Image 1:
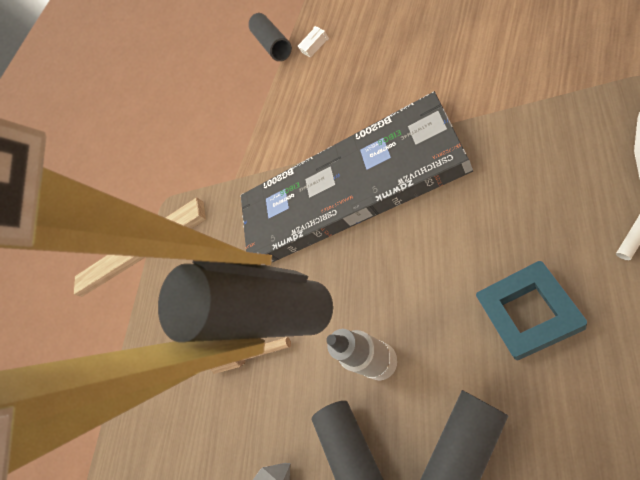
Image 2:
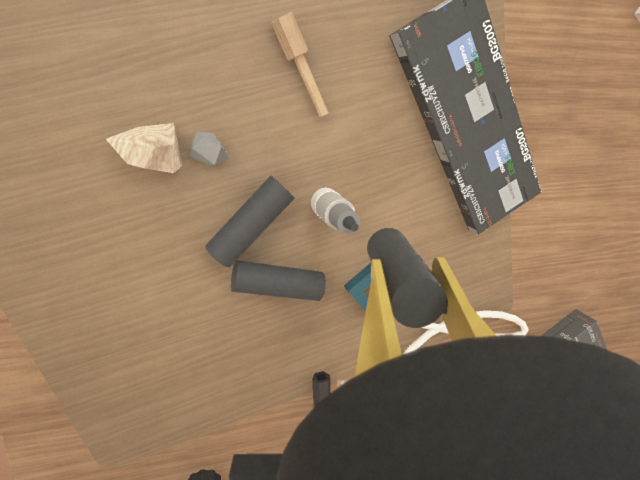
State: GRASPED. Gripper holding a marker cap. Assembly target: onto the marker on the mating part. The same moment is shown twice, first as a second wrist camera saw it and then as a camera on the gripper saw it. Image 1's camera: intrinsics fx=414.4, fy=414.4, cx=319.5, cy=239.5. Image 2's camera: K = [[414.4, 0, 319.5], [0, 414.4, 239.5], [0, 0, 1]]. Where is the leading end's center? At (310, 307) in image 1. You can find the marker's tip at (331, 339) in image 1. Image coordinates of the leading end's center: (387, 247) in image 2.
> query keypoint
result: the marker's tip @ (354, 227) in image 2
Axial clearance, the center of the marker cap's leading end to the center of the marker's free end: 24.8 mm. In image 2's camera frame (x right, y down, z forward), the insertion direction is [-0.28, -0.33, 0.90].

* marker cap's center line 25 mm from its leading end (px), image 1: (265, 305)
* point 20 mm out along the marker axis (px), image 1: (306, 328)
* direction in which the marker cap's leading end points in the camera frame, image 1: [0.54, 0.16, 0.83]
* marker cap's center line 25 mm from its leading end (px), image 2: (398, 267)
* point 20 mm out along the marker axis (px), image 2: (369, 240)
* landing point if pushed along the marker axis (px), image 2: (367, 230)
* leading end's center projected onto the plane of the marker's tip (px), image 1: (340, 323)

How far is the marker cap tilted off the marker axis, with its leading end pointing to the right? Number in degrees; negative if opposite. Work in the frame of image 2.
14

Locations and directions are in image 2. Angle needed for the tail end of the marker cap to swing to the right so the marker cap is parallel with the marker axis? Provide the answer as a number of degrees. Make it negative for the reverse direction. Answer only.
14

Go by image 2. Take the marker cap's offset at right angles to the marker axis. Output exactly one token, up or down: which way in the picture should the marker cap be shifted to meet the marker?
up

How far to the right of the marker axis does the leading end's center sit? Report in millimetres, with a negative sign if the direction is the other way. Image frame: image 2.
7.1

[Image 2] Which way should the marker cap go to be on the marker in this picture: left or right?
left

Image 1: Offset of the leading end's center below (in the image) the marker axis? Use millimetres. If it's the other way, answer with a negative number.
-7.5

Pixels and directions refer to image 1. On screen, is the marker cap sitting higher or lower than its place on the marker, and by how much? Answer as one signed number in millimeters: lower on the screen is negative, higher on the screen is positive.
+7.5 mm
